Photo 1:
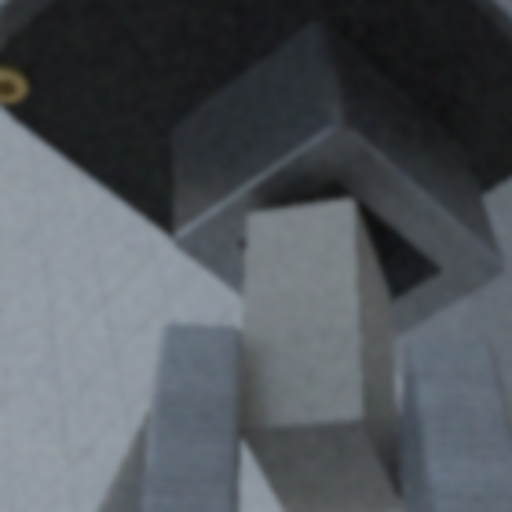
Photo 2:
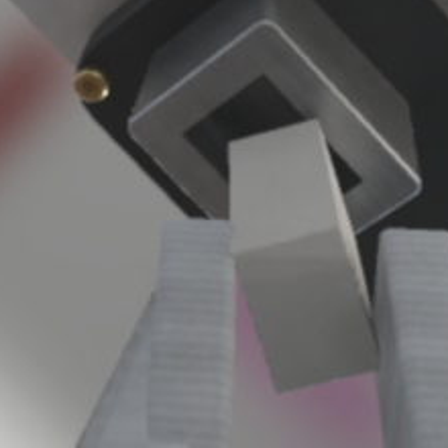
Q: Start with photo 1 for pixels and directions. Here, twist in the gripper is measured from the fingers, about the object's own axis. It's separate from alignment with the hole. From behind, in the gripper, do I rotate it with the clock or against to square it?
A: with
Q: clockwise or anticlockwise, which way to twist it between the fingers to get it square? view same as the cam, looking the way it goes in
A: clockwise
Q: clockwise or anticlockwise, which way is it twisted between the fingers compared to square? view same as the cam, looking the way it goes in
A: anticlockwise
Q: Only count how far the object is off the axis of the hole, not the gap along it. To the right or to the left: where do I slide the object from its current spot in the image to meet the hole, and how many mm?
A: To the right, 2.5 mm
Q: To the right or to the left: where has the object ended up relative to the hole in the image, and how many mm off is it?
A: To the left, 2.5 mm
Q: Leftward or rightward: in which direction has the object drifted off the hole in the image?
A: Leftward
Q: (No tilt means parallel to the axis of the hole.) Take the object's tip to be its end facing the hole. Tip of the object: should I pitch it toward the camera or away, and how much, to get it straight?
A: Away, 5°
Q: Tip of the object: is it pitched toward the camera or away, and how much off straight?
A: Toward, 5°
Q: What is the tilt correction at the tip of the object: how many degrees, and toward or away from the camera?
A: 5° away from the camera
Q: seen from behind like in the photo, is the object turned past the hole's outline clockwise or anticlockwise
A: clockwise
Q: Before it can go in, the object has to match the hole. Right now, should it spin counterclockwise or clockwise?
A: counterclockwise
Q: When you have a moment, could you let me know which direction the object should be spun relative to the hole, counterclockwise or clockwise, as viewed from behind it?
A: Counterclockwise
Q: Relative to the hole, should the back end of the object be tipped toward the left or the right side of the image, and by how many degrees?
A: Toward the right side, 7 degrees
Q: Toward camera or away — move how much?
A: 3.7 mm away from the camera.
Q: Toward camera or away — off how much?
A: 3.7 mm toward the camera.
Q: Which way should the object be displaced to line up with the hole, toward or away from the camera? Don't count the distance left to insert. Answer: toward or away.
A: away
